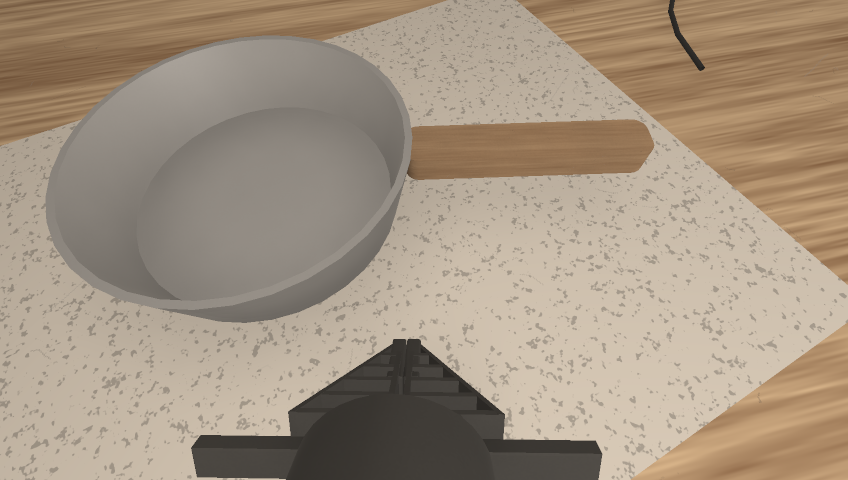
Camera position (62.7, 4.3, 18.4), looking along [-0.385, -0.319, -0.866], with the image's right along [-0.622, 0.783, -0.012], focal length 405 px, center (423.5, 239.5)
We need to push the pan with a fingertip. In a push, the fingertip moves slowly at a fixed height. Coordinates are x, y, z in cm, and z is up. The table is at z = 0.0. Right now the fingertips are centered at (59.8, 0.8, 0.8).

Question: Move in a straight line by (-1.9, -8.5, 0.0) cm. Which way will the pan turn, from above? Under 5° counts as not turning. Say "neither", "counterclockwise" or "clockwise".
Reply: neither

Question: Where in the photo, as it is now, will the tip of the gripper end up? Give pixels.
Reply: (304, 222)

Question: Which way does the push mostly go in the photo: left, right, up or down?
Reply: up
